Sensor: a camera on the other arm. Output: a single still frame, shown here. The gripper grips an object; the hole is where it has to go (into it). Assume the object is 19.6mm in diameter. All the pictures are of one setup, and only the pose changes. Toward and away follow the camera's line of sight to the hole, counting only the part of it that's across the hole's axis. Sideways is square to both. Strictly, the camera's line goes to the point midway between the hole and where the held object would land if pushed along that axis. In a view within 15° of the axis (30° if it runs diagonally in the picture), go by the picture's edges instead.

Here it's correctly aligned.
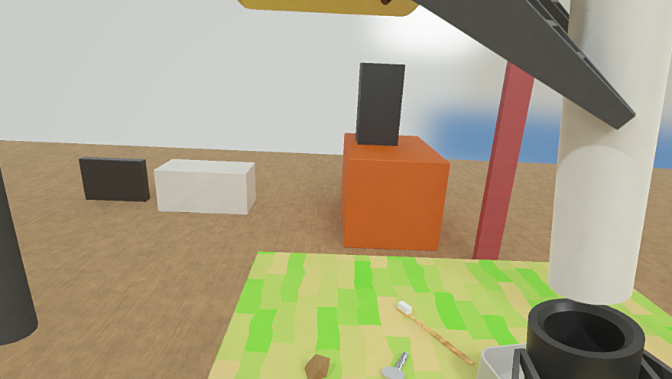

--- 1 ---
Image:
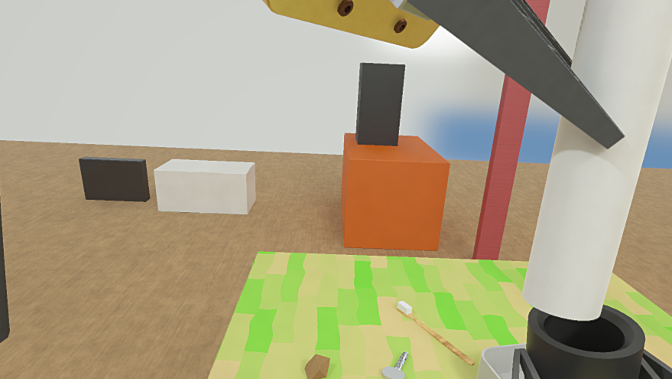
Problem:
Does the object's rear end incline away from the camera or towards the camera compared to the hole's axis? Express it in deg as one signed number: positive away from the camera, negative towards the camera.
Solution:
9
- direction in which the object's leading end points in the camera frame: [-0.08, 0.96, 0.27]

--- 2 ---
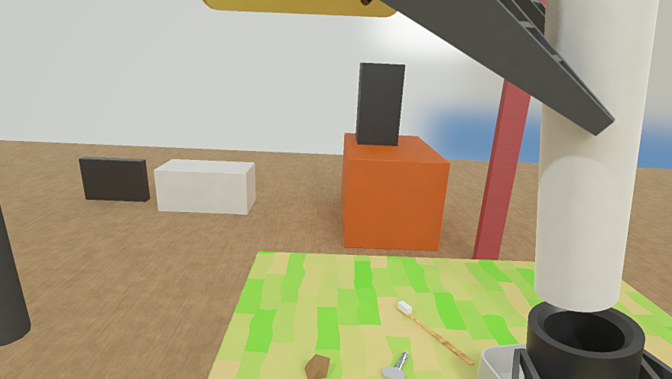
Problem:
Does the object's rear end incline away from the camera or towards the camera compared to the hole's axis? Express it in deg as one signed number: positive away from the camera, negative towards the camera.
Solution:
-3
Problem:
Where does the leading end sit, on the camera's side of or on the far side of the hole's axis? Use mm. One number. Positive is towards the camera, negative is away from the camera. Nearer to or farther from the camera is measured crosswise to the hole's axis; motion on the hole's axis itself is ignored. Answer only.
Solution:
4.0
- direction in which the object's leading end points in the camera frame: [0.15, 0.91, 0.39]

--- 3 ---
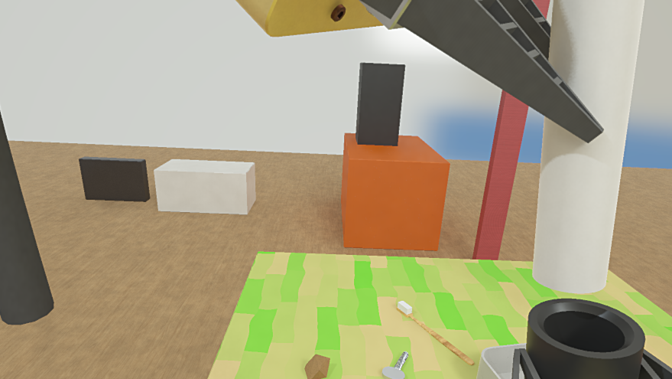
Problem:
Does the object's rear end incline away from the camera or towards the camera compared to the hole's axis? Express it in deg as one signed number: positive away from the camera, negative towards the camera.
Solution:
3
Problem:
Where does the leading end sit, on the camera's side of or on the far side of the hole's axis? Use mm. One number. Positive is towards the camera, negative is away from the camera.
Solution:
-12.2
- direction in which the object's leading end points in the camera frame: [0.07, 0.95, 0.31]

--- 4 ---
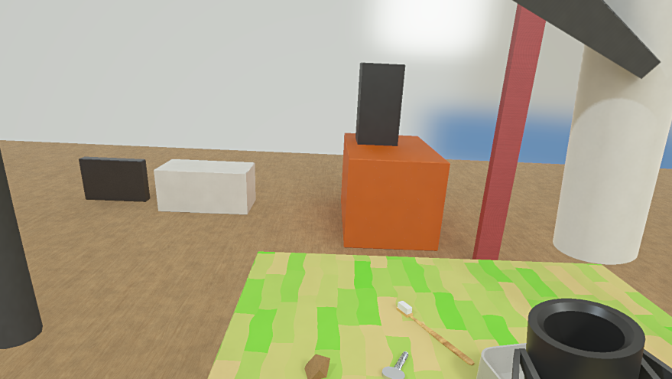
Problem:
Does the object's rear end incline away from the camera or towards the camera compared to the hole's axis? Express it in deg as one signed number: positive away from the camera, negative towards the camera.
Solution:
-1
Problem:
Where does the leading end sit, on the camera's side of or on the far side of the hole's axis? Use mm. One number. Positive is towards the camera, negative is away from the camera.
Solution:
-3.6
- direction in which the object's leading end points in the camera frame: [0.06, 0.92, 0.40]

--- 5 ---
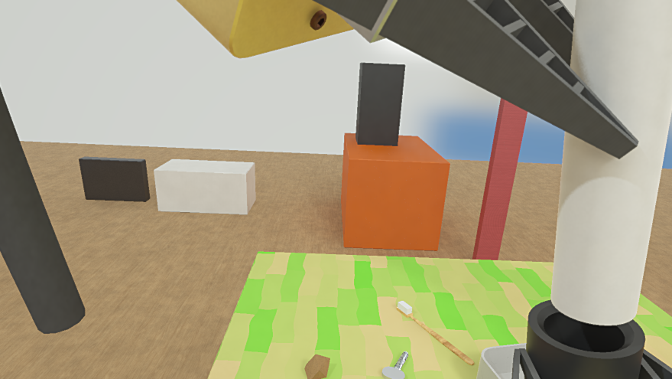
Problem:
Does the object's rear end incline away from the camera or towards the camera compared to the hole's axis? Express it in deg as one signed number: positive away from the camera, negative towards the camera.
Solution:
-1
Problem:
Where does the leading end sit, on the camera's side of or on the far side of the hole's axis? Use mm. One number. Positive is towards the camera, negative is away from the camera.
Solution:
2.7
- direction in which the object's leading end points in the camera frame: [0.11, 0.93, 0.36]

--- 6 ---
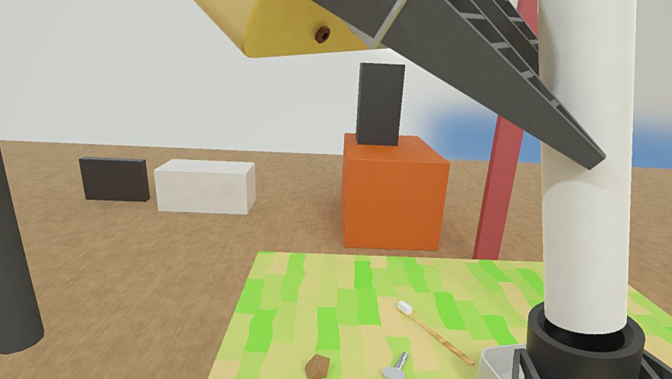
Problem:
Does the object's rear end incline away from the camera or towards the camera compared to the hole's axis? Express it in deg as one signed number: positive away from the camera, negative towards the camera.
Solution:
4
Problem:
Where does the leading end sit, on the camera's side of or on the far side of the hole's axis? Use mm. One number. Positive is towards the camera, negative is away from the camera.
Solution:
0.0
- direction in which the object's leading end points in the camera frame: [0.14, 0.96, 0.25]

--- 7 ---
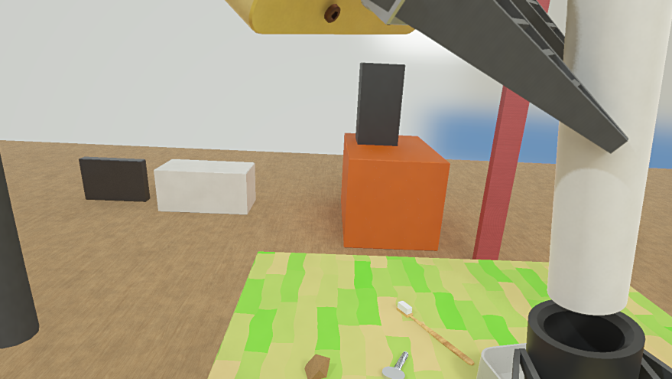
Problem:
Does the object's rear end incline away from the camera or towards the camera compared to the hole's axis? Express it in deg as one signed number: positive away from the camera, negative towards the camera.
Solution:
-2
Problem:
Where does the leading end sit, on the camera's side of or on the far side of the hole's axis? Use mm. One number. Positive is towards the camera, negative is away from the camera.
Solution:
-4.8
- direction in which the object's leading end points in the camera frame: [0.13, 0.92, 0.38]
